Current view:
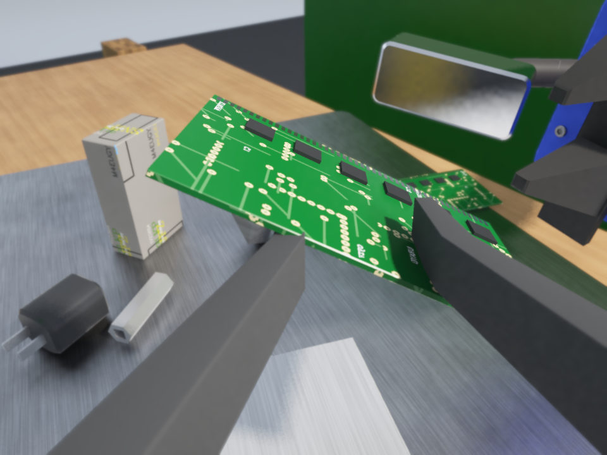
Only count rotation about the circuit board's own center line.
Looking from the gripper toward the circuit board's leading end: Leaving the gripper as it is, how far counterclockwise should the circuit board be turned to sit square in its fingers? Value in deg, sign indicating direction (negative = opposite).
25

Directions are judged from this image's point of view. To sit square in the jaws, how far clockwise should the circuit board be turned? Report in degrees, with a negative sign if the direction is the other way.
-25
